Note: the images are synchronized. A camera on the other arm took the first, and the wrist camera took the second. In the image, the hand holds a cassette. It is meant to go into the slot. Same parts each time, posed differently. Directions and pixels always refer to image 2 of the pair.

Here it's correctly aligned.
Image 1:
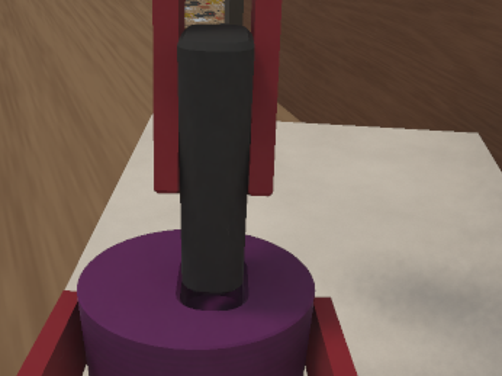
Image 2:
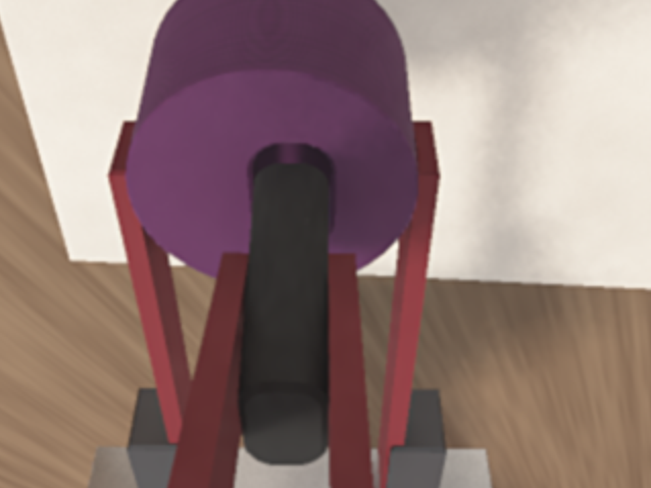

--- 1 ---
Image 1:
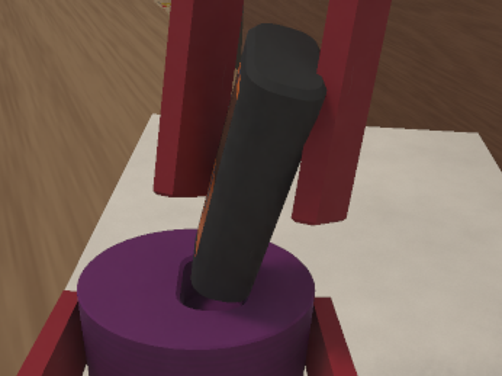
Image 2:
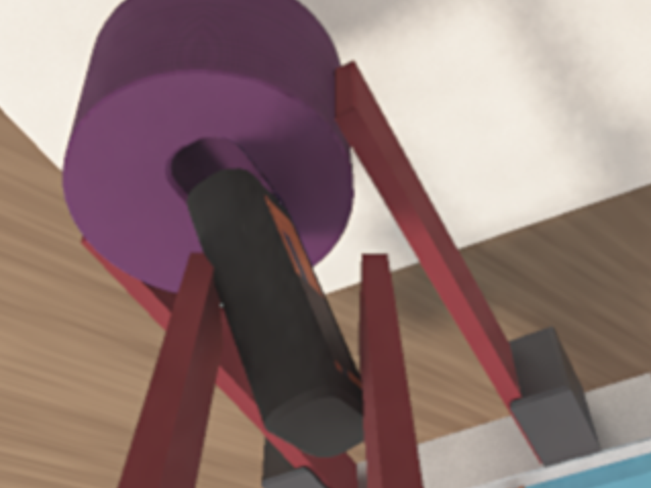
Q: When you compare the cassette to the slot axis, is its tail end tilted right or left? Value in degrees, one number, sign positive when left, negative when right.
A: -18
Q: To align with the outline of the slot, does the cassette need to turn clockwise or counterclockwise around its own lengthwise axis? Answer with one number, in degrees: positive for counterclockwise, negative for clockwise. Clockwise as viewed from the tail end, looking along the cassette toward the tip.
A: 0
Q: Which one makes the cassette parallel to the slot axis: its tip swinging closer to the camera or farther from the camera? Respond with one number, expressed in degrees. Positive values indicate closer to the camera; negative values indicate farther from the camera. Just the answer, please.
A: -5
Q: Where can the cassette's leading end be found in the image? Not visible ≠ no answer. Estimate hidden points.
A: [239, 208]
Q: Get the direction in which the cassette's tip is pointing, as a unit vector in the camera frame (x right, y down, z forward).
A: [-0.32, -0.79, 0.52]
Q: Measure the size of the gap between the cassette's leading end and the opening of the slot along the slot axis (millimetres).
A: 3.8 mm

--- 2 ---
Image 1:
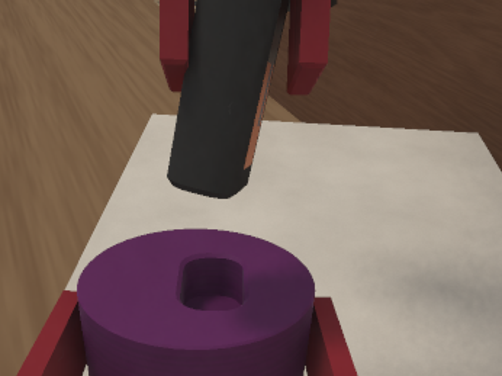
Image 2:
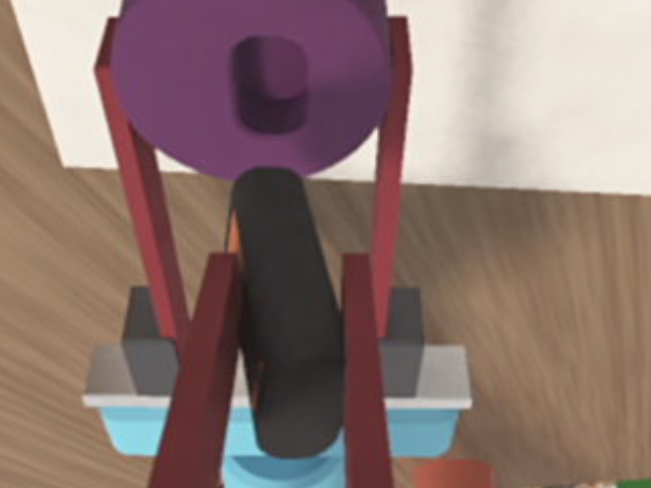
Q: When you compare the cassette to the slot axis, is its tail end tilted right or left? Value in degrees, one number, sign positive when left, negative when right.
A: -10
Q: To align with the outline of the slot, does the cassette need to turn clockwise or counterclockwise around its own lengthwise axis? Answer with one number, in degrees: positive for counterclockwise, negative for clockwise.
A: 12
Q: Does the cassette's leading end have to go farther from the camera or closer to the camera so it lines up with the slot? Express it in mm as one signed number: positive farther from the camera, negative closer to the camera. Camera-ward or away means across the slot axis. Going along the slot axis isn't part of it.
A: -7.3
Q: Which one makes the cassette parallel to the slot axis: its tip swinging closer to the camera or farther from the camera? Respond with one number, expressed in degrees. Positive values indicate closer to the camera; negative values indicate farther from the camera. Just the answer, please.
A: 12
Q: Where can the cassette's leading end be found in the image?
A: [262, 215]
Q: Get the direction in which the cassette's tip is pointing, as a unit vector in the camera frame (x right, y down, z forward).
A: [-0.17, -0.72, 0.67]
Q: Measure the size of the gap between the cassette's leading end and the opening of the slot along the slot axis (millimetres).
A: 23.8 mm

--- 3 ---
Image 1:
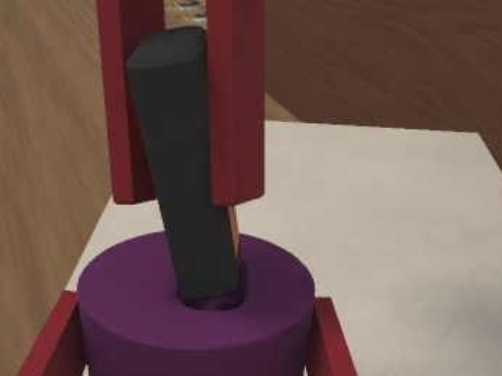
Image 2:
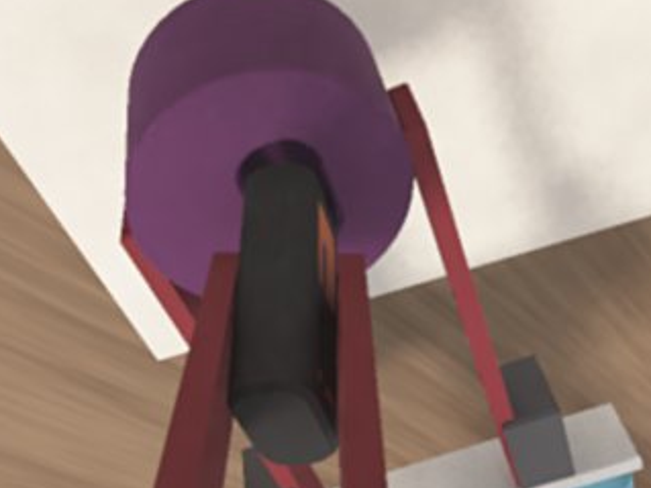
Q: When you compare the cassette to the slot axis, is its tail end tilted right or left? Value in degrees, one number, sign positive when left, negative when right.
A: 9
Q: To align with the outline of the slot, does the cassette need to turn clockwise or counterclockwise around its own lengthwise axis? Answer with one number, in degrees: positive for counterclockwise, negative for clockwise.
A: 4
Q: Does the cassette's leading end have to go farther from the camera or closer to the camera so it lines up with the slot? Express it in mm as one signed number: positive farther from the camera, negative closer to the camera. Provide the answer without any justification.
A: -0.3
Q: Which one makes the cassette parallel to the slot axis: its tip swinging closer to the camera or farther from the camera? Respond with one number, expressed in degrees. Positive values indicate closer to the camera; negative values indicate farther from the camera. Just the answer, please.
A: -5
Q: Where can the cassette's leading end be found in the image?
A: [292, 208]
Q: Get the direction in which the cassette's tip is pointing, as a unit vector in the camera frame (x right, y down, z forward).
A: [0.01, -0.80, 0.60]
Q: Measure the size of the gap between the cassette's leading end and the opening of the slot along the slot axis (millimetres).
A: 2.1 mm
